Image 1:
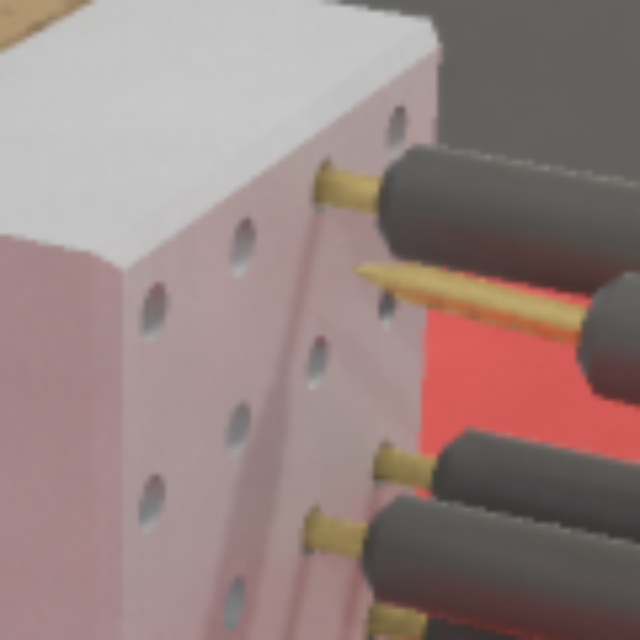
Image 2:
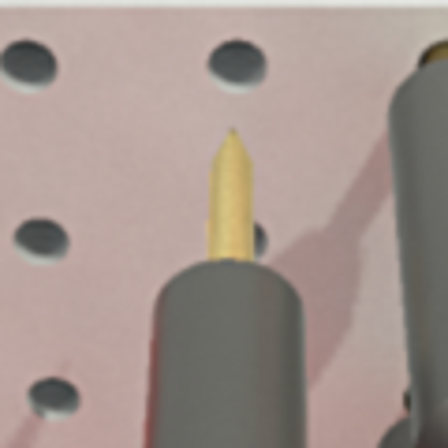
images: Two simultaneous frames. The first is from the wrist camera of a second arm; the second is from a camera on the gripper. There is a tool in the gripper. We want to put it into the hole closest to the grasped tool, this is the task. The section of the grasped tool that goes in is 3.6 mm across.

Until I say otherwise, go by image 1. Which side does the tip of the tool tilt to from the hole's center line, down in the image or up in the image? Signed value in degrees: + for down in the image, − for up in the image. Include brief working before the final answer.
Tip at (353, 268)
20 mm back along its center line: (561, 321)
If it were straight, that would be at (562, 309)
The difference has a component of 12.0 px down in the image
At about 11.38 px/mm, that's 12.0 / 11.38 = 1.1 mm
Its tail end leans asin(1.1 / 20) = 3° that way, so its tip points up in the image
Answer: -3
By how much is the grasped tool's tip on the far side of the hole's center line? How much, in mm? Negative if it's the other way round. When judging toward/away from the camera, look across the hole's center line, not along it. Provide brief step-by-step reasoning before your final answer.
Image 1: tip at (353, 268), hole at (242, 245)
Image 2: tip at (233, 130), hole at (237, 66)
Let g be the gap along the axis, d the offset away from image 1's camera, and s the offset downward in image 1
s ≈ 0.1 mm
In image 1 it looks 10.1 mm out along the axis: 0.92 g + 0.38 d = 10.1
In image 2 it looks -0.2 mm across the axis (right is positive): 0.94 d - 0.35 s = -0.2
Solving: g = 11.1 mm, d = -0.2 mm
Answer: -0.2
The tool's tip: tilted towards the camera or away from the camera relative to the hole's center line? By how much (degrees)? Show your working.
If it were straight, the tool would be seen about 69° from end-on
It's seen about 71° from end-on
Its tail end leans 71 - 69 = 2° away from the camera, so its tip points towards the camera
Answer: 2° towards
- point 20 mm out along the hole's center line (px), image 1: (447, 286)
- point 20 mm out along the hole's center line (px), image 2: (233, 188)
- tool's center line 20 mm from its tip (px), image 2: (229, 279)
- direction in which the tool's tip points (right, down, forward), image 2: [0.00, -0.62, 0.78]
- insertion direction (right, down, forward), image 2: [0.00, -0.58, 0.82]
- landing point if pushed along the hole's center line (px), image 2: (235, 66)
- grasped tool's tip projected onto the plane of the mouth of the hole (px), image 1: (242, 246)
